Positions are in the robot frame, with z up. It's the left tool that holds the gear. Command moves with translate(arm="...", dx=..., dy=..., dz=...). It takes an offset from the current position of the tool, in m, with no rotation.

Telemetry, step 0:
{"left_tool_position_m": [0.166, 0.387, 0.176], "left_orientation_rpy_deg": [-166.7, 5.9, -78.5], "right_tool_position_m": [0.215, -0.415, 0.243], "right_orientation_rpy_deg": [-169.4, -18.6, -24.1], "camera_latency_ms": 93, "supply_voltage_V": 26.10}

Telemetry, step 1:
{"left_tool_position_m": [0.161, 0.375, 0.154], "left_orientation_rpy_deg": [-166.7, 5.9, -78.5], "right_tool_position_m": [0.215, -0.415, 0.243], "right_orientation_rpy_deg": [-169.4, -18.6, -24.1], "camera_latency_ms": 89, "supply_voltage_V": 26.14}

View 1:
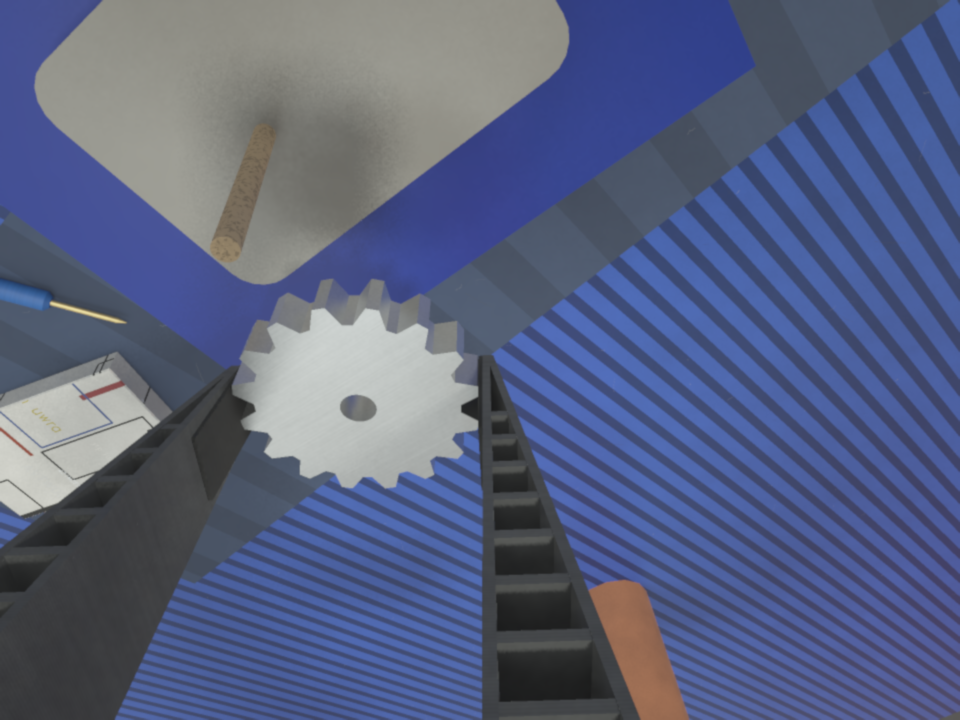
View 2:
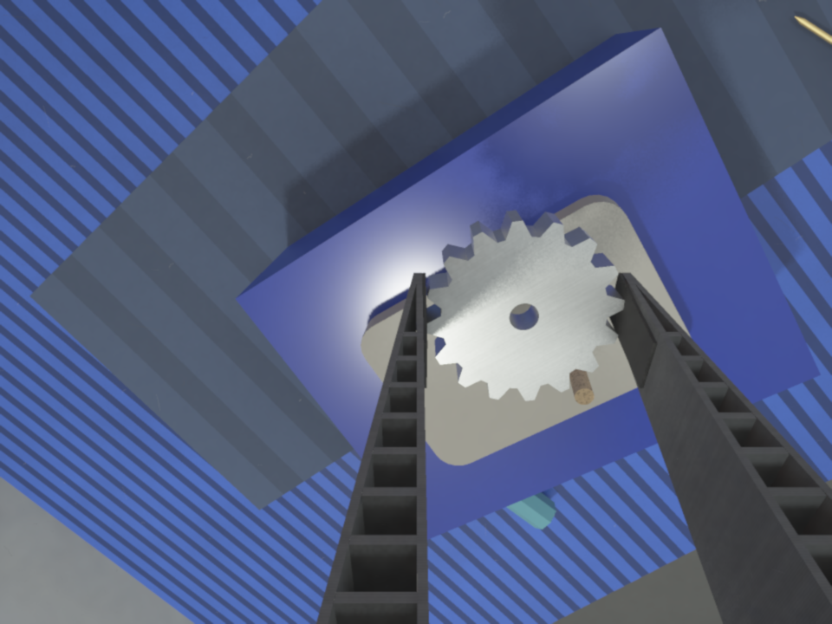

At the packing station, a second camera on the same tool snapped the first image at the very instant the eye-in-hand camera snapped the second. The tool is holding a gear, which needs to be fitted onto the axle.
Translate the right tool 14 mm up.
translate(arm="right", dx=0.000, dy=0.000, dz=0.014)
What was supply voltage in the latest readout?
26.14 V
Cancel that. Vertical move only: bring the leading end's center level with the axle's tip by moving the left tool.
translate(arm="left", dx=0.000, dy=0.000, dz=-0.005)
